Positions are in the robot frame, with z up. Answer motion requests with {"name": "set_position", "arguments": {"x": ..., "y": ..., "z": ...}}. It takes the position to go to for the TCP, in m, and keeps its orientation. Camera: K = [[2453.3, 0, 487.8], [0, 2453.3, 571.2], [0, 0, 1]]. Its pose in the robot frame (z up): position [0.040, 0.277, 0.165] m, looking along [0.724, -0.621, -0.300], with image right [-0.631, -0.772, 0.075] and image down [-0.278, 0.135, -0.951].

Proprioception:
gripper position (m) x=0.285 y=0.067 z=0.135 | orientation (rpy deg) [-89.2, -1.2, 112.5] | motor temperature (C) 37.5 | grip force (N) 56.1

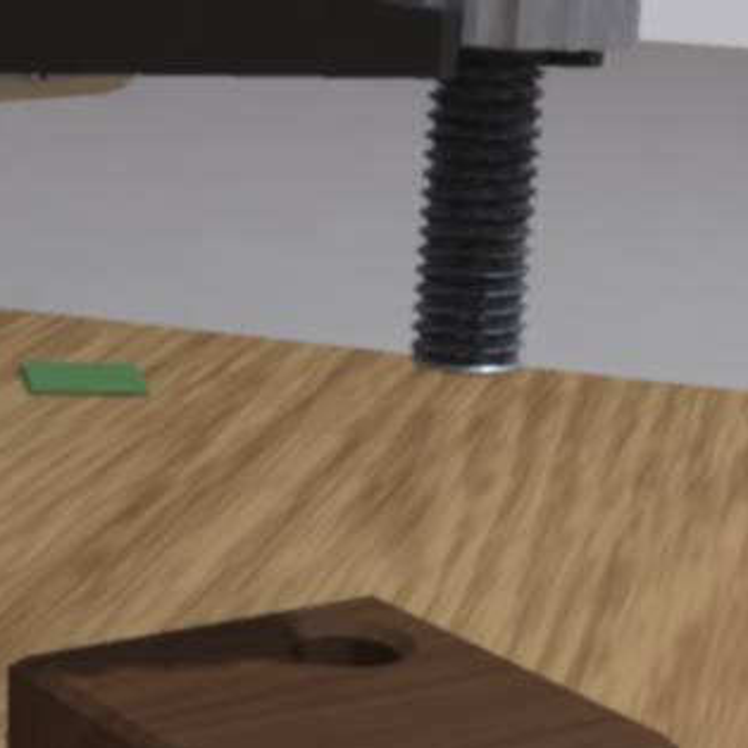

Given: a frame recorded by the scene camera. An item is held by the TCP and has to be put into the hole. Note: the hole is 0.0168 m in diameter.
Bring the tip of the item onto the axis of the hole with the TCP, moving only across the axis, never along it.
{"name": "set_position", "arguments": {"x": 0.300, "y": 0.073, "z": 0.135}}
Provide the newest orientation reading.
[-89.2, -1.2, 112.5]
